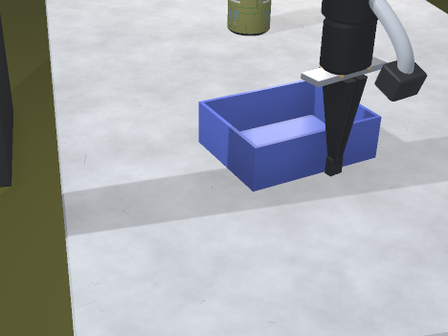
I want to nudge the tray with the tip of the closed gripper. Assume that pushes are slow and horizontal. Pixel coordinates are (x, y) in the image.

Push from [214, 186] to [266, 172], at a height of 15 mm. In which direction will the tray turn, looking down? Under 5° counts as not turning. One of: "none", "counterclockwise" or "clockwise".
counterclockwise
